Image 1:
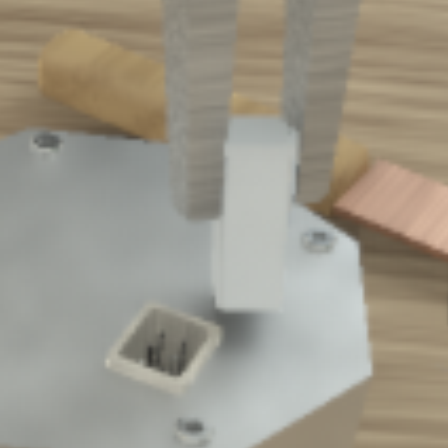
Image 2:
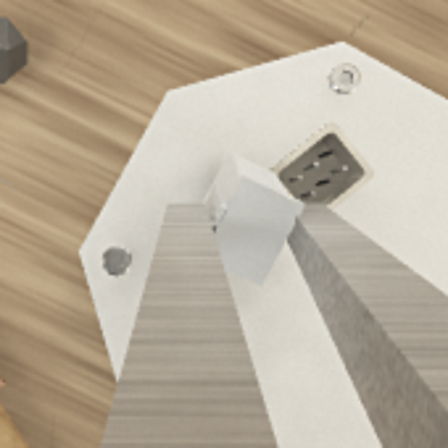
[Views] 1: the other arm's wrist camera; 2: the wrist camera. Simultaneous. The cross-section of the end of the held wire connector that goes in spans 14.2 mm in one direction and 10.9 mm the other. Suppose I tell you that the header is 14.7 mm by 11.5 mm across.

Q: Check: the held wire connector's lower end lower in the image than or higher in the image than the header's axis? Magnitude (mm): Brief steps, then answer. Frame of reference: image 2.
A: Leading end at (237, 194), header at (321, 174)
Gap along the axis ≈ 2.3 mm
Pushed straight in, it lands at (235, 195)
Its miss has a component of 21.2 px down in the image
Scale that way ≈ 4.96 px/mm
Offset = 21.2 / 4.96 = 4.3 mm
So: lower, 4.3 mm
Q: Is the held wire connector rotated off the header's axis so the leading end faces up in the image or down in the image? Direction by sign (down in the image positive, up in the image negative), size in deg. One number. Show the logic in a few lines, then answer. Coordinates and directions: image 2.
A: Leading end at (237, 194)
20 mm back along its center line: (247, 218)
If it were straight, that would be at (253, 188)
The difference has a component of 30.4 px down in the image
At about 5.65 px/mm, that's 30.4 / 5.65 = 5.4 mm
Its rear end leans asin(5.4 / 20) = 16° that way, so its leading end points up in the image
So: -16
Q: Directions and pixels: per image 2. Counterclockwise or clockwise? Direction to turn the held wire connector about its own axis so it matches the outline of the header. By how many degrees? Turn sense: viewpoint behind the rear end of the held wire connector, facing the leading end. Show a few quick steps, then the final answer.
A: Across its leading end, its midline runs from (220, 225) to (253, 162)
Matched to the header, that would run from (208, 216) to (265, 172)
So it's rolled about 26° counterclockwise
So: clockwise, 26°
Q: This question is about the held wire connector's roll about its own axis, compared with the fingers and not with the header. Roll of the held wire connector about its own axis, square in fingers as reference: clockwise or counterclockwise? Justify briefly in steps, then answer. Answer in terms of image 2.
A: Across its leading end, its midline runs from (220, 225) to (253, 162)
Square in the fingers, that would run from (236, 229) to (238, 159)
So it's rolled about 25° clockwise
So: clockwise
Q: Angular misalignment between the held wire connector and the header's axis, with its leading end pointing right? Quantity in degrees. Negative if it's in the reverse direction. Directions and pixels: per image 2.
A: 3
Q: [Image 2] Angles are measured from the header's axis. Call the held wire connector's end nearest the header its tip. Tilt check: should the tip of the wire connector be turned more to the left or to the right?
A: left
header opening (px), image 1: (165, 342)
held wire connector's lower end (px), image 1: (245, 294)
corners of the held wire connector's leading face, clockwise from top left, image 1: (210, 278), (272, 279), (282, 311), (217, 311)
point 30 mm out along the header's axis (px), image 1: (188, 194)
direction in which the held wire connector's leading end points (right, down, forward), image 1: [-0.02, 0.90, 0.43]
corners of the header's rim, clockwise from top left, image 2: (275, 174), (332, 129), (367, 173), (311, 219)
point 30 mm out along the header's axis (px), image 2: (364, 160)
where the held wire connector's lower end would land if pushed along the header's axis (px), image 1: (243, 304)
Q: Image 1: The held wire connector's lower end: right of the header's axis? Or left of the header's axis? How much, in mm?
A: right, 11.9 mm
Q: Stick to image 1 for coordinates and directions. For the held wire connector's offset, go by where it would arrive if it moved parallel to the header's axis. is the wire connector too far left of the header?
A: no
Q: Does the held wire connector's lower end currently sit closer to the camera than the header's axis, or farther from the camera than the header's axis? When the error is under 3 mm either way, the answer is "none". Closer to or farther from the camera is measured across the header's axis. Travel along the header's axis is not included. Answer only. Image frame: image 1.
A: farther
